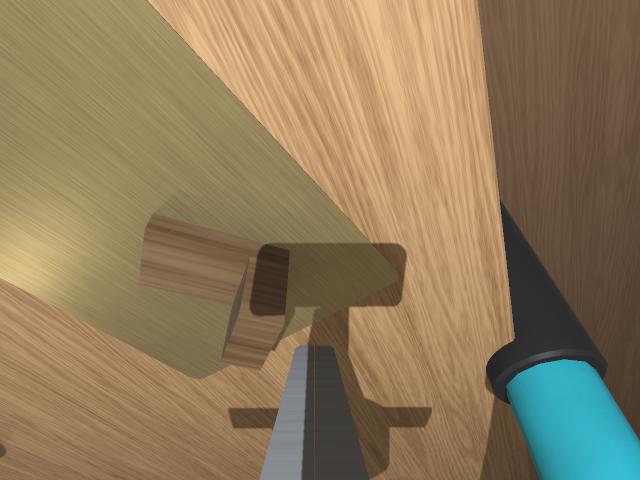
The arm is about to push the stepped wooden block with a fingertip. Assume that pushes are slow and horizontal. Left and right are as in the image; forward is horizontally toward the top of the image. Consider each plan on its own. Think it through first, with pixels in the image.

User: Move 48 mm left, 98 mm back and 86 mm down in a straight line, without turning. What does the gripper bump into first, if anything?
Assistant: Path of the gripper's tip: (314, 349) to (240, 323)
Height above the table: 119 mm to 33 mm
After 99 mm, a finger hits the stepped wooden block at (252, 325).
Answer: The stepped wooden block

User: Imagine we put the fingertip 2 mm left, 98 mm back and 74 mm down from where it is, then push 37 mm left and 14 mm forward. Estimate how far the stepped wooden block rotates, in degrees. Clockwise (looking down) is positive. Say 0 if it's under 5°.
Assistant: Center of mass: (232, 288)
Path: (312, 338) to (248, 324)
The line of the push goes through the center of mass.
That leaves almost no lever to turn it.
Answer: 0

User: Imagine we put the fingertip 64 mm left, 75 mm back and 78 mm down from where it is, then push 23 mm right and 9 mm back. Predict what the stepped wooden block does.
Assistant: Center of mass: (232, 288)
Path: (204, 308) to (245, 317)
The line of the push goes through the center of mass.
That leaves almost no lever to turn it.
Answer: It slides along with almost no turn.

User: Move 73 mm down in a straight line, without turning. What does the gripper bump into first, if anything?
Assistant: Path of the gripper's tip: (314, 349) to (314, 206)
Height above the table: 119 mm to 46 mm
Nothing is in the way.
Answer: Nothing

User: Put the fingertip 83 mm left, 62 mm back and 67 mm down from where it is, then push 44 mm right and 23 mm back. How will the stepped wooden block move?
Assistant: Center of mass: (232, 288)
Path: (159, 310) to (248, 335)
Looking along the push, its line passes 1 mm left of the center of mass.
That leaves almost no lever to turn it.
Answer: It slides along with almost no turn.
